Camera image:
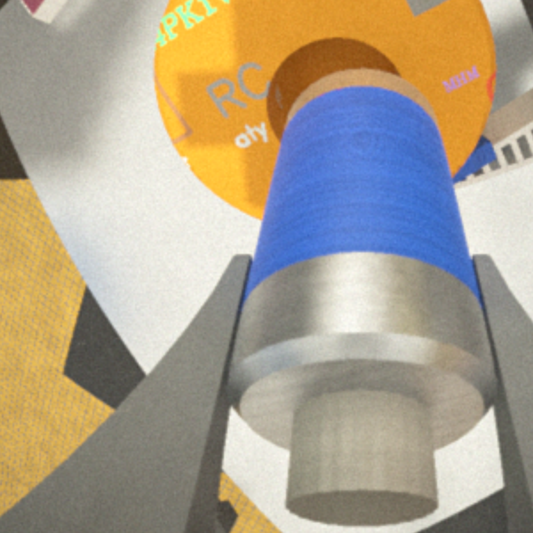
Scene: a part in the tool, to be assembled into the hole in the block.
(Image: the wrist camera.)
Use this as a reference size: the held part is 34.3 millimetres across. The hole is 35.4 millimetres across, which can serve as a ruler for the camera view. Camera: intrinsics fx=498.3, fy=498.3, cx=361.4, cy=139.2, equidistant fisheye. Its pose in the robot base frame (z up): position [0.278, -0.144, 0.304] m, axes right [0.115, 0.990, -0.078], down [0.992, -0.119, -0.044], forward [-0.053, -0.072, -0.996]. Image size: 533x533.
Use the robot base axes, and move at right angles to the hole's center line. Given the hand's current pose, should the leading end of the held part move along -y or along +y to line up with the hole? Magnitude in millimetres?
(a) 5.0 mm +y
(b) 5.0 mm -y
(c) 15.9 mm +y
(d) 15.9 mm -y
b
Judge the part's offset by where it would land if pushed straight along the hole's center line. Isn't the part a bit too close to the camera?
No
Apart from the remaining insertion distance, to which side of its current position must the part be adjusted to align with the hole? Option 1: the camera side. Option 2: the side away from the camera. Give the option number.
1
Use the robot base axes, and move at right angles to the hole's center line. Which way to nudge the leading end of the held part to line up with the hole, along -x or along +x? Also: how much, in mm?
1.9 mm -x
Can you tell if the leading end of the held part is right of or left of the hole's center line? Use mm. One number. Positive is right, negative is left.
5.1
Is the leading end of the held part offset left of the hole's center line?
no
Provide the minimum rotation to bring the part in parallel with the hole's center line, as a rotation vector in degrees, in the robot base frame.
[-4, -7, 3]
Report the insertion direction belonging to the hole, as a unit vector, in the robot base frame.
[-0.47, -0.08, -0.88]
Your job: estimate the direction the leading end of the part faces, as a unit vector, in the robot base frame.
[-0.57, 0.00, -0.82]
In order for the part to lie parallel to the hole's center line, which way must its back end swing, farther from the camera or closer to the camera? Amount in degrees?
7° closer
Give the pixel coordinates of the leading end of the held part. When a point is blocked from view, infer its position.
[361, 134]
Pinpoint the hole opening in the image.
[337, 106]
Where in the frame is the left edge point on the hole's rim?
[267, 114]
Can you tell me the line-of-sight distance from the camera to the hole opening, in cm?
12.4 cm
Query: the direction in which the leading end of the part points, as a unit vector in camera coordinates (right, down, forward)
[0.00, -0.53, 0.85]
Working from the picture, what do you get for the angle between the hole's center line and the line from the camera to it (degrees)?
21
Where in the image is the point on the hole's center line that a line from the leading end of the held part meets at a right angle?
[338, 128]
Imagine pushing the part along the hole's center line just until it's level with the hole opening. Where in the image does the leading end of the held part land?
[358, 112]
